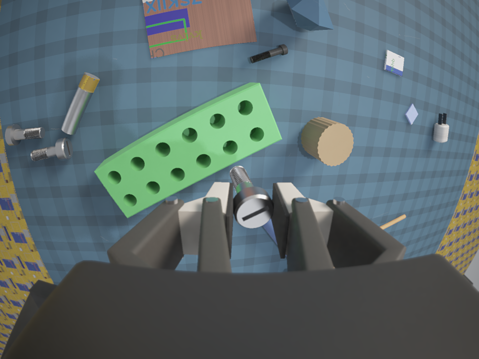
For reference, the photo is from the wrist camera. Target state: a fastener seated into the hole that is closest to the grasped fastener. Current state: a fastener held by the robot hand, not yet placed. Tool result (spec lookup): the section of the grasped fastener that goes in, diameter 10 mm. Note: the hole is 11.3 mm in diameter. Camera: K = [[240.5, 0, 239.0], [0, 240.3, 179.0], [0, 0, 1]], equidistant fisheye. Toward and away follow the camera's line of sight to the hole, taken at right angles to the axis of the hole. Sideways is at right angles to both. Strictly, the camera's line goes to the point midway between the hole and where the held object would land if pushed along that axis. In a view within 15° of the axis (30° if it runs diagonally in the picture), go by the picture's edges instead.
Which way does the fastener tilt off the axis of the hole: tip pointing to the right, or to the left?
Right
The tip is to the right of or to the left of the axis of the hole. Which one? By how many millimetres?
4.7 mm left
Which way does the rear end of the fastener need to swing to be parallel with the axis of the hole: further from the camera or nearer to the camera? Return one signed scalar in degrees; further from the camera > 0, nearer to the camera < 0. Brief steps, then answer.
Tip at (237, 172)
30 mm back along its center line: (249, 201)
If it were straight, that would be at (250, 195)
The difference has a component of 4.5 px further from the camera
At about 1.77 px/mm, that's 4.5 / 1.77 = 2.5 mm
Its rear end leans asin(2.5 / 30) = 5° that way, so its tip points nearer to the camera
Final answer: -5
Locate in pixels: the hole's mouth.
(230, 147)
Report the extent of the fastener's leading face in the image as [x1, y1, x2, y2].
[229, 165, 245, 179]
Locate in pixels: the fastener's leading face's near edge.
(233, 166)
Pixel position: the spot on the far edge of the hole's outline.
(234, 153)
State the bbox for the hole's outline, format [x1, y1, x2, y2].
[222, 140, 237, 154]
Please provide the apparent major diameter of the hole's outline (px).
15
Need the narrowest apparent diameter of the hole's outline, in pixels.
14
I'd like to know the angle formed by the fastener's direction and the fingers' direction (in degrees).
16
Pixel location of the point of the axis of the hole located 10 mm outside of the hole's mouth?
(232, 151)
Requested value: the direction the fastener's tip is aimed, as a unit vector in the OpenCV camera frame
[-0.21, -0.48, 0.85]
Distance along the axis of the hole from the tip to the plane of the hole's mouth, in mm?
40.3 mm
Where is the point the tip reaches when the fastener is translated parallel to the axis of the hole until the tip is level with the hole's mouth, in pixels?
(226, 153)
